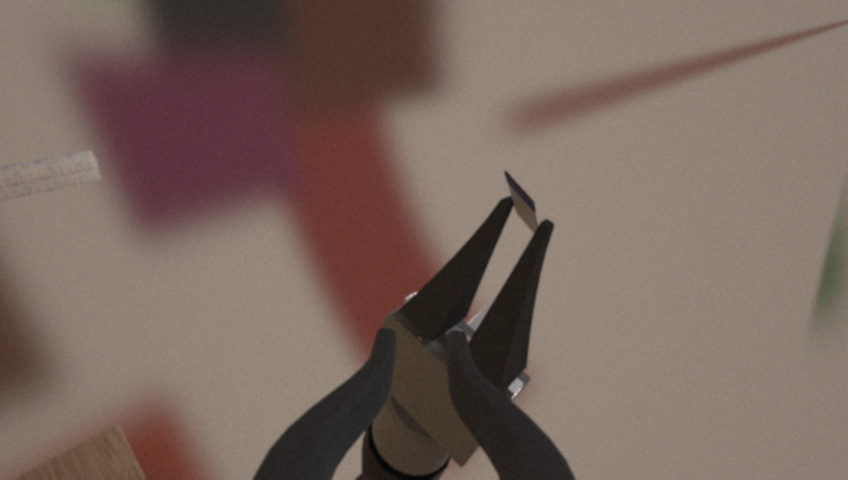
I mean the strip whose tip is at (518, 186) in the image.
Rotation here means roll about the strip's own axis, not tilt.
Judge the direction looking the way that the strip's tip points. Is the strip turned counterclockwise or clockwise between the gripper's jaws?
Counterclockwise
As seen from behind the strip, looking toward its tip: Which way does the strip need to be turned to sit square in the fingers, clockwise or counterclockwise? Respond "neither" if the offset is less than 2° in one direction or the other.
Clockwise
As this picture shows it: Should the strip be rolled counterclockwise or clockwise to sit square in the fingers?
Counterclockwise
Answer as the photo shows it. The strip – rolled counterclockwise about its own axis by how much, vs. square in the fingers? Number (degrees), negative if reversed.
-16
